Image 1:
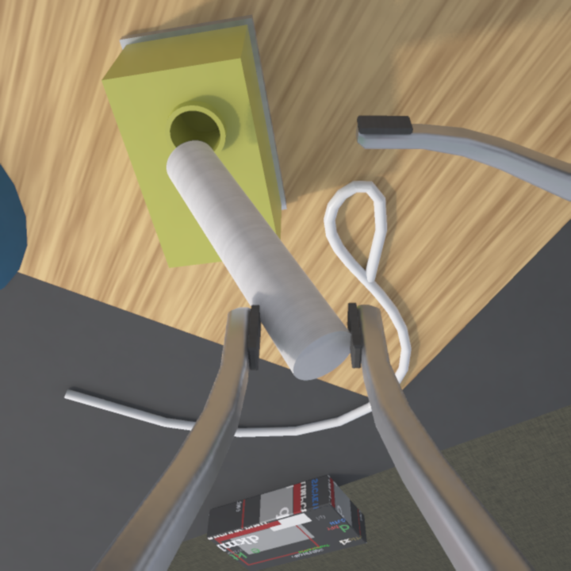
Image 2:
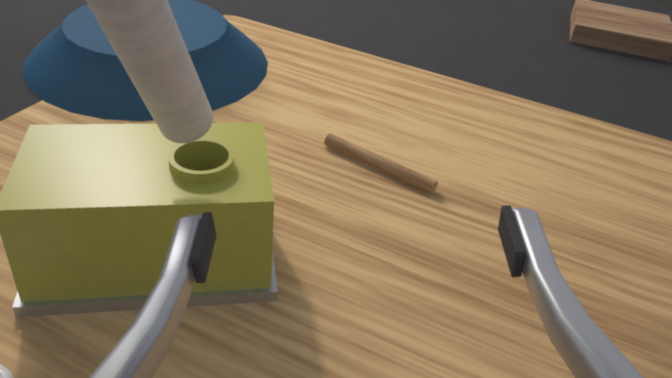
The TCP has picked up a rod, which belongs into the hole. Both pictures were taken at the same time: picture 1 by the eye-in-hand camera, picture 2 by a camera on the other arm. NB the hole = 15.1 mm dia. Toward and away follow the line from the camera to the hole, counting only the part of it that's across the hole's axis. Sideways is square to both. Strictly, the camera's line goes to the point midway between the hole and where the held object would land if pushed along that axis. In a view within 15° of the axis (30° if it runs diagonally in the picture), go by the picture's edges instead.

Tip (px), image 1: x=191, y=163
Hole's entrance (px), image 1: x=195, y=134
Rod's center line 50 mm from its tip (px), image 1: x=267, y=274
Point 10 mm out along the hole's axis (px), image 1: x=190, y=150
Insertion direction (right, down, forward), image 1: [0.01, -0.64, 0.77]
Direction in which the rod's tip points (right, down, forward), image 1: [-0.46, -0.65, 0.60]
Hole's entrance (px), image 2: x=201, y=155
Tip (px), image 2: x=186, y=119
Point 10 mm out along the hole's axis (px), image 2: x=200, y=124
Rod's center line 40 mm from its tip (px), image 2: x=137, y=19
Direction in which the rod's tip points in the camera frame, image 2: [0.04, 0.43, 0.90]
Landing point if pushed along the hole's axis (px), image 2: x=188, y=154
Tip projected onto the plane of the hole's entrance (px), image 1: x=196, y=146

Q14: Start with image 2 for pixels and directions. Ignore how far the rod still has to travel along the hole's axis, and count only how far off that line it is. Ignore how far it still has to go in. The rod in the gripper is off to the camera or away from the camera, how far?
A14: Away from the camera, 1 mm.

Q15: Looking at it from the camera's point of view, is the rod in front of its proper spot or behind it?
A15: behind

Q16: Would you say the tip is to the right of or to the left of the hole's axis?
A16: Left

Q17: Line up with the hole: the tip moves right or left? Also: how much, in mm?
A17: Right, 4 mm

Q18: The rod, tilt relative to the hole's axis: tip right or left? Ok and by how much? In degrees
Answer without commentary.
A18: Right, 12.3°

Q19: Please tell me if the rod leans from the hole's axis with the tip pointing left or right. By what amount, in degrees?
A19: Right, 12.3°

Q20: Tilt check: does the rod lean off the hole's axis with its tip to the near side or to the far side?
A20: Far side

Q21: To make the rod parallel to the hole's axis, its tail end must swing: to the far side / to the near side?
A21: Far side
